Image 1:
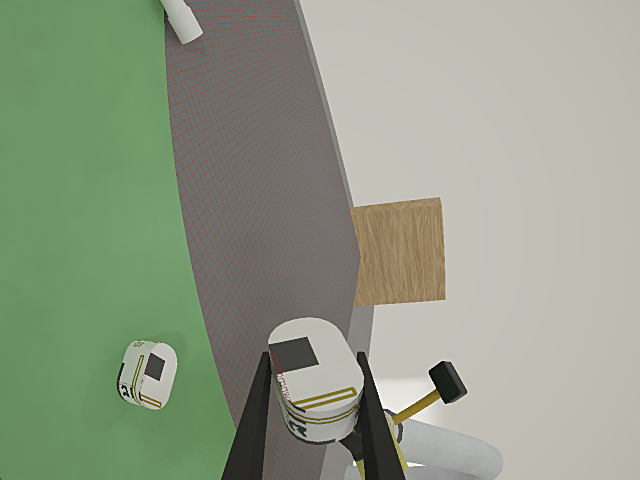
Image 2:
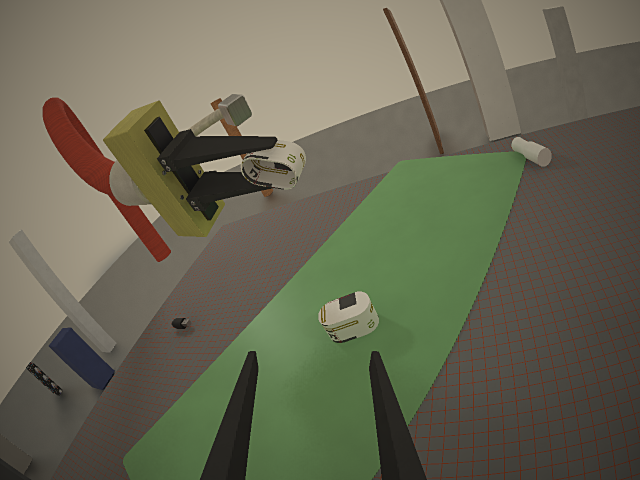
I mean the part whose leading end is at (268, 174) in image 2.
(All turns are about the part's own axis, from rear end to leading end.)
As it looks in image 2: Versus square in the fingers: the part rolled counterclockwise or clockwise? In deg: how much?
18° clockwise
